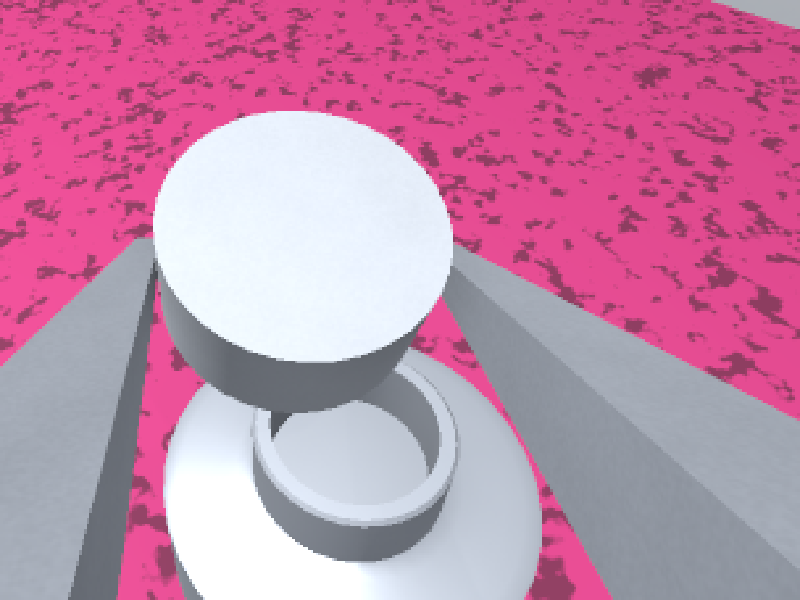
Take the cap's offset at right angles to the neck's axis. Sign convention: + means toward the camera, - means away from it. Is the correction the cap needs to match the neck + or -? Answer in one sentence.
The correction is +.

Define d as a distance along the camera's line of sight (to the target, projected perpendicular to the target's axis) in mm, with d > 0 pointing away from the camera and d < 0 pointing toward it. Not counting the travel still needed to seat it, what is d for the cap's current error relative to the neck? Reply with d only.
6.9

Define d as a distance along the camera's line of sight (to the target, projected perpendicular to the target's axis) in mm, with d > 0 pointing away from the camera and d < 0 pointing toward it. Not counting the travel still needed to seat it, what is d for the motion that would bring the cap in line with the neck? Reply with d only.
-6.9

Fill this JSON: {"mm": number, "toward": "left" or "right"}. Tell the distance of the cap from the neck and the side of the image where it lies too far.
{"mm": 15.9, "toward": "left"}

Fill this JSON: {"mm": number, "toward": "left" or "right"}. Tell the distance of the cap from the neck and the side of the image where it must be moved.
{"mm": 15.9, "toward": "right"}

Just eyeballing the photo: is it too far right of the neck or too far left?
It's too far left.

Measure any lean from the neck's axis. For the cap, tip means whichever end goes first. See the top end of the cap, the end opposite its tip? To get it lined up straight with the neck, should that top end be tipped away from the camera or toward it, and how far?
Away from the camera, 14 degrees.

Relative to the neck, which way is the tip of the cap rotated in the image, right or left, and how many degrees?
Left, 6 degrees

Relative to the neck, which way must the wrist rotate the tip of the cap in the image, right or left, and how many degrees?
Right, 6 degrees
